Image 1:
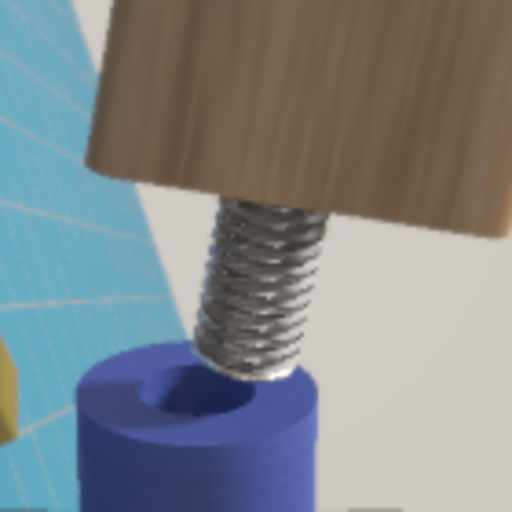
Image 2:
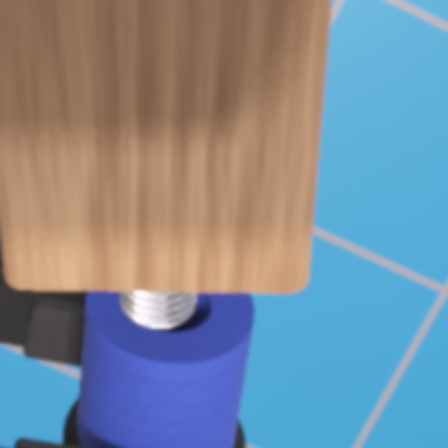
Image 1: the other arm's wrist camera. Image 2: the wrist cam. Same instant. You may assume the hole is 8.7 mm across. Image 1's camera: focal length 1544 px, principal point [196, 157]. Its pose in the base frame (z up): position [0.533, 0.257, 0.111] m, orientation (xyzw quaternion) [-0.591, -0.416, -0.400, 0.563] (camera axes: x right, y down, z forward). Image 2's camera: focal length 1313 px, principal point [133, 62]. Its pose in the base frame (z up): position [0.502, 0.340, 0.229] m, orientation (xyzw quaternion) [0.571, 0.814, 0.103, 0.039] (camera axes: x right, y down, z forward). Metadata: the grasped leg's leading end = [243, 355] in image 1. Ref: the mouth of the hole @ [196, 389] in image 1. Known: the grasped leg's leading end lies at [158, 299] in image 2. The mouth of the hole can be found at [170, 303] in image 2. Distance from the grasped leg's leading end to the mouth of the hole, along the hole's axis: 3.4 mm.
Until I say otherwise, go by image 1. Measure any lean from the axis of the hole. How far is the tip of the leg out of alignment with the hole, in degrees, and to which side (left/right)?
10 degrees, left
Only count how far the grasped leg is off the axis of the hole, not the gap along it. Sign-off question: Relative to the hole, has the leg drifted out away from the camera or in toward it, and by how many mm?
In toward the camera, 1.5 mm
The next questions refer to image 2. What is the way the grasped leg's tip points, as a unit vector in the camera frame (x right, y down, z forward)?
[0.02, 0.75, 0.66]
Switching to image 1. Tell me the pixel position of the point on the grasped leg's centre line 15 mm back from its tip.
[282, 164]
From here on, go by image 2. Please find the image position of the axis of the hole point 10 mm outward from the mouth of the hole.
[179, 228]
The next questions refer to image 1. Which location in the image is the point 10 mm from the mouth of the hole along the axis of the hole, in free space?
[196, 261]
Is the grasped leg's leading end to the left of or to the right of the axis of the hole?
right
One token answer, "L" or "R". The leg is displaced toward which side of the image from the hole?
R
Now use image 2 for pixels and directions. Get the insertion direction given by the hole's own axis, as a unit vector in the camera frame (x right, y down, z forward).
[-0.08, 0.85, 0.52]
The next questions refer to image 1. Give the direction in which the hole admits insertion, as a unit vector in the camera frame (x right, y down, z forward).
[0.00, 0.96, 0.29]
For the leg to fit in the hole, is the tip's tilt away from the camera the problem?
Yes
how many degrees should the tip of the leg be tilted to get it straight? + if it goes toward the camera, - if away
+5°
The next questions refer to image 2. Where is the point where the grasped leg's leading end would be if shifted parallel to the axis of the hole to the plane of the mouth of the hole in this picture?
[155, 324]
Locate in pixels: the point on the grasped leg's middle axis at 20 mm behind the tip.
[157, 161]
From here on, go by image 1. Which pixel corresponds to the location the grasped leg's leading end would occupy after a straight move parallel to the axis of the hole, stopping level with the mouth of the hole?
[242, 398]
